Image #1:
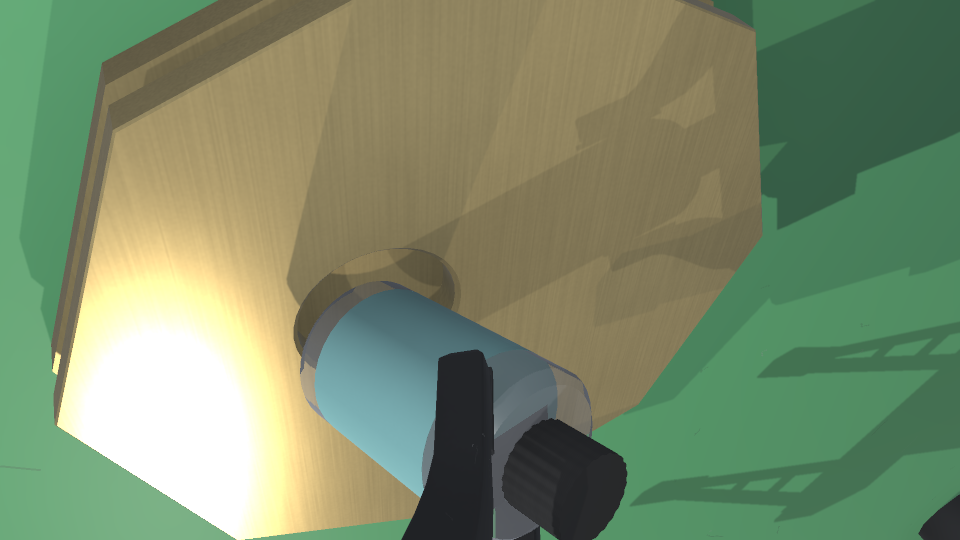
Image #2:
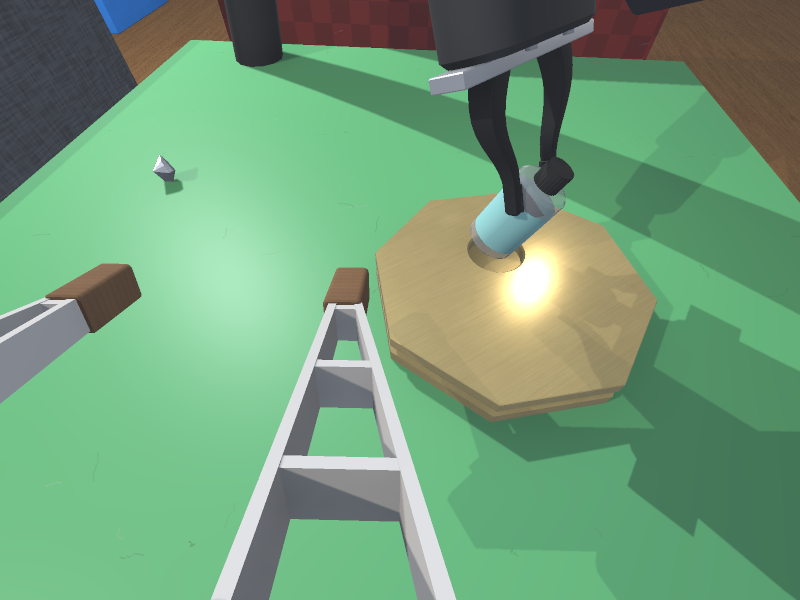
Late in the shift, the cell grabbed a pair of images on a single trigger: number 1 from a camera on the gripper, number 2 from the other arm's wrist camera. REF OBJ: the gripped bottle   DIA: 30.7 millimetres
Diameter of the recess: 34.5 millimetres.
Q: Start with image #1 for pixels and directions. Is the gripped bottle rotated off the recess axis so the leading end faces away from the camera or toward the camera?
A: away
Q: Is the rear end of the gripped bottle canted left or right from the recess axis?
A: right
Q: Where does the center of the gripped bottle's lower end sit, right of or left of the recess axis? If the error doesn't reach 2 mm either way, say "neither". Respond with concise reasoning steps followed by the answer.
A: Leading end at [362, 349], recess at [380, 316]
Gap along the axis ≈ 5.7 mm
Pushed straight in, it lands at [354, 330]
Its miss has a component of 29.5 px left
Scale that way ≈ 4.85 px/mm
Offset = 29.5 / 4.85 = 6.1 mm
=> left
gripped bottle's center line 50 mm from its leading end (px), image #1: [537, 463]
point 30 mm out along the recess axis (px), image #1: [431, 426]
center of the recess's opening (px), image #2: [496, 251]
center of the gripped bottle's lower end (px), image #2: [489, 240]
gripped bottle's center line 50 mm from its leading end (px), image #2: [545, 184]
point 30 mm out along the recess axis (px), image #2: [506, 213]
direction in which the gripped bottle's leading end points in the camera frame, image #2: [-0.41, 0.46, 0.79]
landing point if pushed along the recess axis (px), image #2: [487, 246]
